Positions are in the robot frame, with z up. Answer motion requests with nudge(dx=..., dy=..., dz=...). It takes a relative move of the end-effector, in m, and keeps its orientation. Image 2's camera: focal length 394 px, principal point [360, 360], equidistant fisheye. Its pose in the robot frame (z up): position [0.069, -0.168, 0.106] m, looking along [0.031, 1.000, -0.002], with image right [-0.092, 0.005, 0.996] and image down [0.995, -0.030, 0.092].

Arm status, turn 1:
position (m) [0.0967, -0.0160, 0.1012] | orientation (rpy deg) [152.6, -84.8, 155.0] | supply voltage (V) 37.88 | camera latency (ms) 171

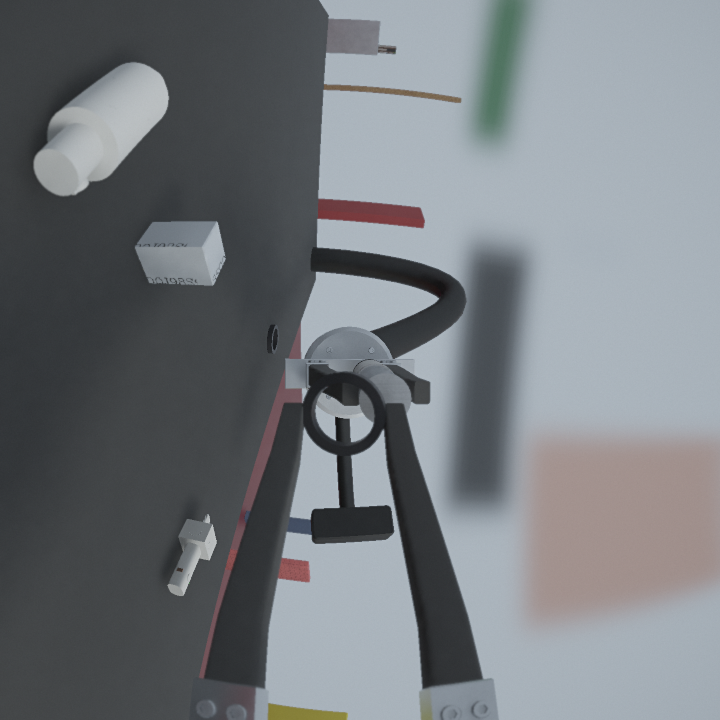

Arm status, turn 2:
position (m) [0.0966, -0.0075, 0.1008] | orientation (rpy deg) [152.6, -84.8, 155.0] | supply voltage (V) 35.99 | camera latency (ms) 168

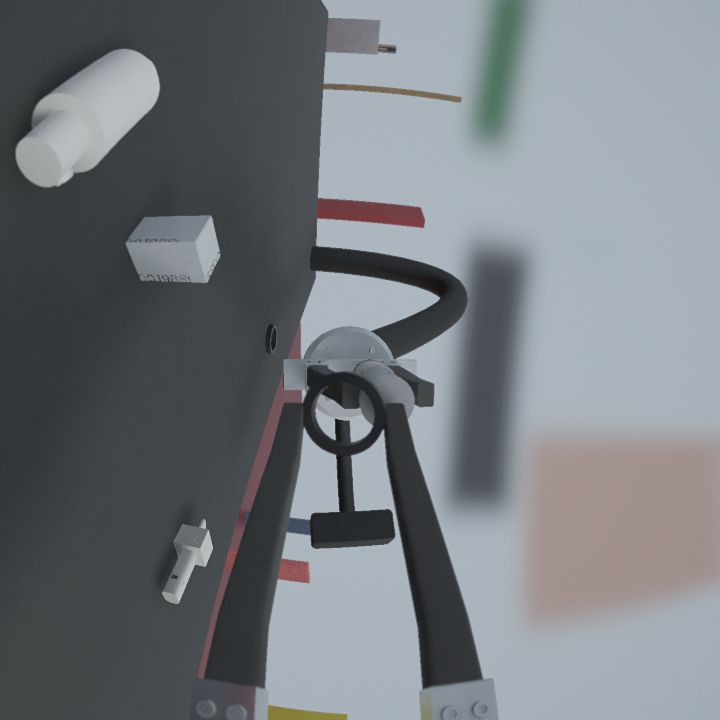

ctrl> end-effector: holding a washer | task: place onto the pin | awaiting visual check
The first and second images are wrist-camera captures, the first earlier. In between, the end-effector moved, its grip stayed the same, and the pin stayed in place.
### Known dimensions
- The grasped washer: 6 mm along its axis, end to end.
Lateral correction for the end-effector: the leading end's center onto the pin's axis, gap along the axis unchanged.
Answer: nudge(dx=-0.0048, dy=0.0006, dz=0.0173)
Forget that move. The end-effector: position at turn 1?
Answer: [0.0967, -0.0160, 0.1012]
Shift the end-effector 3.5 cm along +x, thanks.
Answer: nudge(dx=0.0350, dy=0.0000, dz=0.0000)
